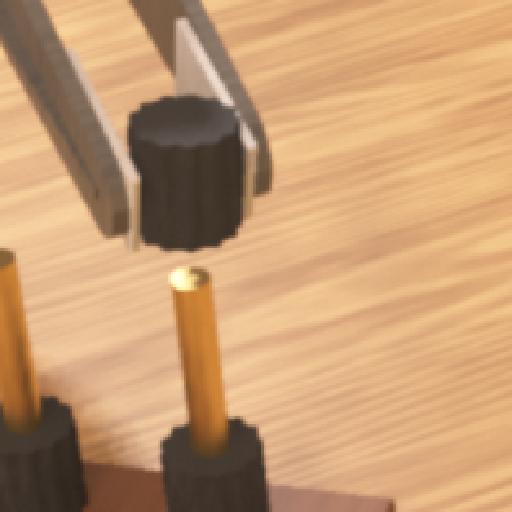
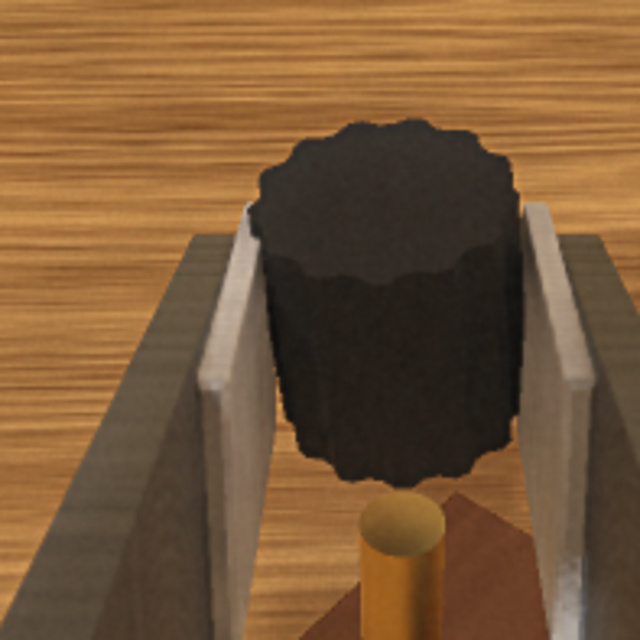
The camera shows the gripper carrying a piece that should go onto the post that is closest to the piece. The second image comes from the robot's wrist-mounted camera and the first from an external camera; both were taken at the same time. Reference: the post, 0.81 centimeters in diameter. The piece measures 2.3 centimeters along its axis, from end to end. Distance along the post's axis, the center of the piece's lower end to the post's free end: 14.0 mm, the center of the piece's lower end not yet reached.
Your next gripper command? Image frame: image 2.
Swing the piece's upper end 5° right, pivoting on its bottom. Shift the piece 2.4 mm closer to the camera. Then slide it straight on.
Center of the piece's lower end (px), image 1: [186, 224]
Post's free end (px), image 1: [190, 278]
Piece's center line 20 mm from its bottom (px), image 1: [184, 132]
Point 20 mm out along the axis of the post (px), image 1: [180, 191]
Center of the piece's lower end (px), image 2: [405, 398]
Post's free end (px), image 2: [402, 523]
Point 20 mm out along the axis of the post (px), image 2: [402, 367]
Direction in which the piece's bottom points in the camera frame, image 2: [0.08, 0.75, 0.66]
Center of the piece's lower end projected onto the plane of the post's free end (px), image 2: [405, 504]
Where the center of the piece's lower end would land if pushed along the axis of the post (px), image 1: [193, 284]
